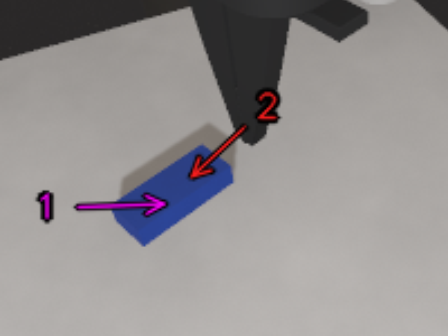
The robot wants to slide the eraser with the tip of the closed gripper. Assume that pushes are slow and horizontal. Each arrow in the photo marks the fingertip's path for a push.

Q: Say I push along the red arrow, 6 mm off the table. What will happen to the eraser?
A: It slides along with almost no turn.
